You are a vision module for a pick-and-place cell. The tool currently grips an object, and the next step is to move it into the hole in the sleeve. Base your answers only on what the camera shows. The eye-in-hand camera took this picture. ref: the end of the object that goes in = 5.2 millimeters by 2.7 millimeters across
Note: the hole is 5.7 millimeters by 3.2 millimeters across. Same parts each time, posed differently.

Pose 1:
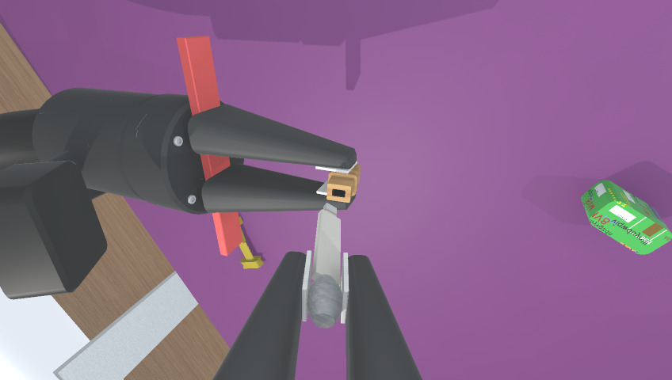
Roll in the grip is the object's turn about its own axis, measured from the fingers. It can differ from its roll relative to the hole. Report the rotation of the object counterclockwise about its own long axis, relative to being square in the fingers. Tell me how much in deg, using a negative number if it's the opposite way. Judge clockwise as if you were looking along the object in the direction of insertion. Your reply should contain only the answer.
-30.5

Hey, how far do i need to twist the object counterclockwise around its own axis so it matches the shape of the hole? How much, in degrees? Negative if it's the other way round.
+30.5

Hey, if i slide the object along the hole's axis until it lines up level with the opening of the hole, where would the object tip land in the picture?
(336, 192)

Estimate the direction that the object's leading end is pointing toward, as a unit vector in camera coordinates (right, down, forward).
[0.02, -0.49, 0.87]

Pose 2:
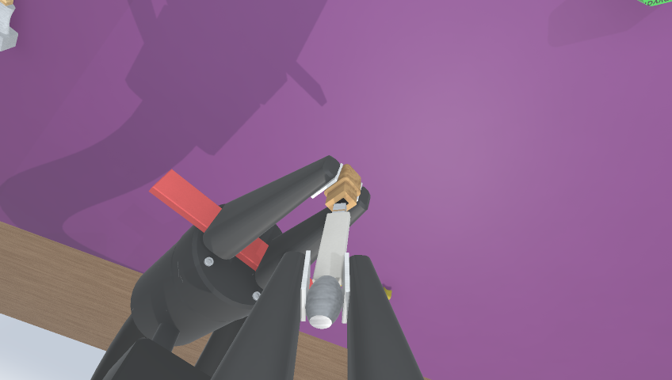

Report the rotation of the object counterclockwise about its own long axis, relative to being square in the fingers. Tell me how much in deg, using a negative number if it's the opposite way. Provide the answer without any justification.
+12.8

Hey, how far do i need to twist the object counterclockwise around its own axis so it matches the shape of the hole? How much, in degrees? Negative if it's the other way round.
+31.1

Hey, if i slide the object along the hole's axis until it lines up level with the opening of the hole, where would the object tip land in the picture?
(340, 204)

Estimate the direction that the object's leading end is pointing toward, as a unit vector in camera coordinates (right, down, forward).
[0.11, -0.51, 0.85]

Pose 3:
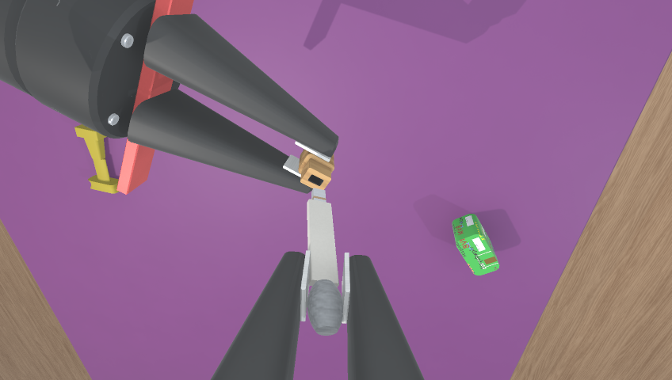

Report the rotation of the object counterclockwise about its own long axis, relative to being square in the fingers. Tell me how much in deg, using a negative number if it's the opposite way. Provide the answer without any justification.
-17.3

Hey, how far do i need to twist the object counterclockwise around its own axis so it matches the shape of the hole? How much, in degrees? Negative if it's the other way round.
-11.9

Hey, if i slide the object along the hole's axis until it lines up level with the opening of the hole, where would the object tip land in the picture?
(318, 180)

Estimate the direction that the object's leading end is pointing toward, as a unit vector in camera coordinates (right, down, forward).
[-0.08, -0.67, 0.74]

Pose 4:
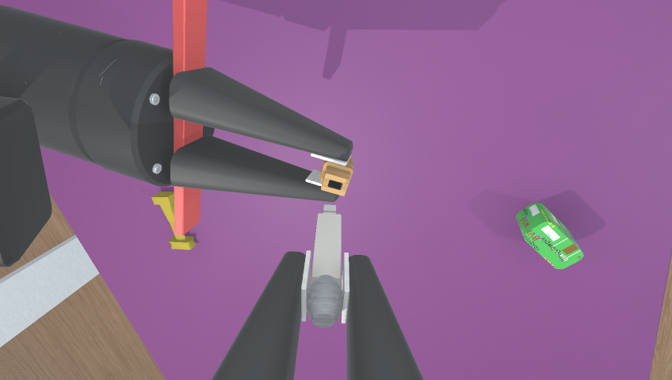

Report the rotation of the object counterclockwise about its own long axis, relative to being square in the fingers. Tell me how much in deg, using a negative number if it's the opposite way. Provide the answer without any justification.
0.0

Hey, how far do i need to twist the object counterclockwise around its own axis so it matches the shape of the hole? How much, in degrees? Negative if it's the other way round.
-13.0

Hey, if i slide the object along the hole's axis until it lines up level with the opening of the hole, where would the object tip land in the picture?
(331, 195)

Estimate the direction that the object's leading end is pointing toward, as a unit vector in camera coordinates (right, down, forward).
[0.02, -0.49, 0.87]

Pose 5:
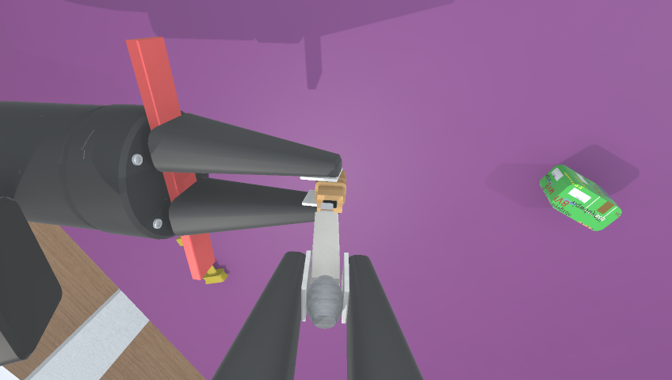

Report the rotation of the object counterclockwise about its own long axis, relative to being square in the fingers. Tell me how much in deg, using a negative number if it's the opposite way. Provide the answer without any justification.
-1.7

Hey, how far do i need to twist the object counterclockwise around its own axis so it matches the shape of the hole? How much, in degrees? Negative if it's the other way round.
+1.7

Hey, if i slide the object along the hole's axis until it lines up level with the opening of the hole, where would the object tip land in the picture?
(326, 203)

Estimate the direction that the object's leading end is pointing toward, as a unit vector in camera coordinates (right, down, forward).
[-0.01, -0.51, 0.86]
